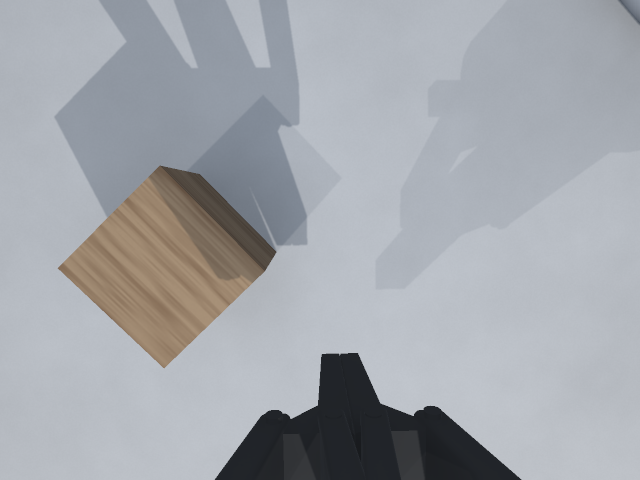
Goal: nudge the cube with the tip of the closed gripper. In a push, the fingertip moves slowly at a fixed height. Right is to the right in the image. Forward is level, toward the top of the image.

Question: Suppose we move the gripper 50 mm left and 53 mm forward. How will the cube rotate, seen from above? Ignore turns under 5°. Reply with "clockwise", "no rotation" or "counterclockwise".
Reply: counterclockwise

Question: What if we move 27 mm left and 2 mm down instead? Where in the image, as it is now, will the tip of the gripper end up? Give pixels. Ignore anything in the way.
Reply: (267, 369)

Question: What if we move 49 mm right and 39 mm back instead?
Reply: (466, 468)

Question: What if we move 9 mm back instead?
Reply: (339, 394)
